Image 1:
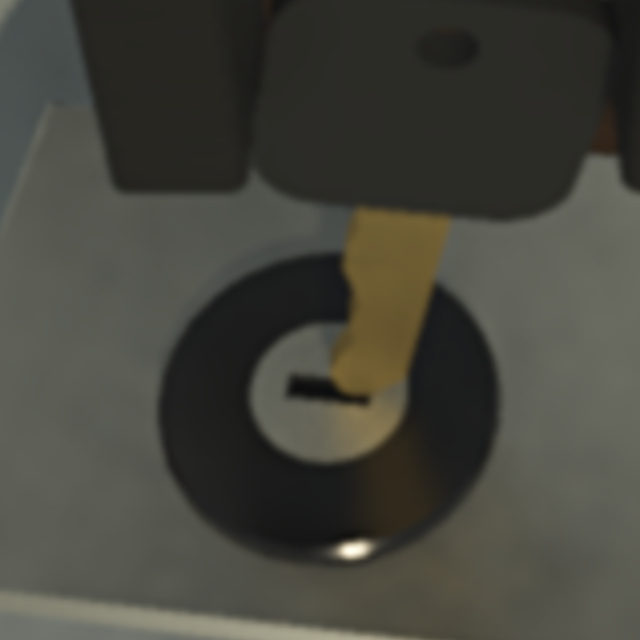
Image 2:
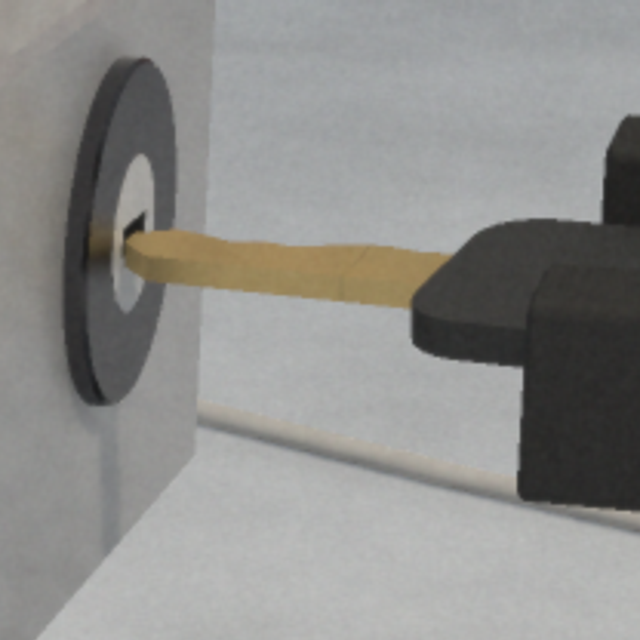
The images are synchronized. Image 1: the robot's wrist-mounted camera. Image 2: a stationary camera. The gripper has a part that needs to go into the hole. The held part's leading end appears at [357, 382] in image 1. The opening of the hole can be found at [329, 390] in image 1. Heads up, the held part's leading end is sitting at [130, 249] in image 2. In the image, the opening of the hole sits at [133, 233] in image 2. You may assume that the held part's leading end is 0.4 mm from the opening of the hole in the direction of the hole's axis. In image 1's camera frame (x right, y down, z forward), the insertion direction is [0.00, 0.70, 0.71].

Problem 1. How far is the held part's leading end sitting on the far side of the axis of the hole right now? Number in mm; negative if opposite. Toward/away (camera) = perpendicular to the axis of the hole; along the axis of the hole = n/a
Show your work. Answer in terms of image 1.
Image 1: tip at [357, 382], hole at [329, 390]
Image 2: tip at [130, 249], hole at [133, 233]
Let g be the gap along the axis, d the offset away from image 1's camera, and s the offset to the right in image 1
s ≈ 2.4 mm
In image 1 it looks 0.4 mm out along the axis: 0.52 g + 0.85 d - 0.01 s = 0.4
In image 2 it looks -0.1 mm out along the axis: 0.97 g + 0.11 d - 0.21 s = -0.1
Solving: g = 0.4 mm, d = 0.3 mm
Answer: 0.3
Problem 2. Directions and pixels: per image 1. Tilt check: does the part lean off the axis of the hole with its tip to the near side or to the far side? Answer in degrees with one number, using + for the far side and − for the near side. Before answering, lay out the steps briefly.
Tip at [357, 382]
30 mm back along its center line: [411, 168]
If it were straight, that would be at [342, 151]
The difference has a component of 19.0 px to the near side
At about 11.19 px/mm, that's 19.0 / 11.19 = 1.7 mm
Its rear end leans asin(1.7 / 30) = 3° that way, so its tip points to the far side
Answer: 3
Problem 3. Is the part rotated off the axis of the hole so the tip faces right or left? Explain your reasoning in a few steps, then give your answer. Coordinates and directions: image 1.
Tip at [357, 382]
30 mm back along its center line: [411, 168]
If it were straight, that would be at [342, 151]
The difference has a component of 67.3 px right
At about 14.3 px/mm, that's 67.3 / 14.3 = 4.7 mm
Its rear end leans asin(4.7 / 30) = 9° that way, so its tip points left
Answer: Left
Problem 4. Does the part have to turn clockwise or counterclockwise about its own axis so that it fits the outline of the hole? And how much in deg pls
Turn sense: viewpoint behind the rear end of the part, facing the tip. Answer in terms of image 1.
Clockwise, 7°
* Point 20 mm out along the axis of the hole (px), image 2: [375, 251]
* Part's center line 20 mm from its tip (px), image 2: [361, 273]
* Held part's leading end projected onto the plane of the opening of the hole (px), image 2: [125, 249]
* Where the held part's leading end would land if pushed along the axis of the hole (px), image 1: [357, 384]
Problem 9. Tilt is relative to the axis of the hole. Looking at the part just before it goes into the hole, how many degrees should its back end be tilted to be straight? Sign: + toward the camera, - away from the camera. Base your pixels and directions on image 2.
-10°
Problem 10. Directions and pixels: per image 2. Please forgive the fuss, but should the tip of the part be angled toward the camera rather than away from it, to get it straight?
Yes
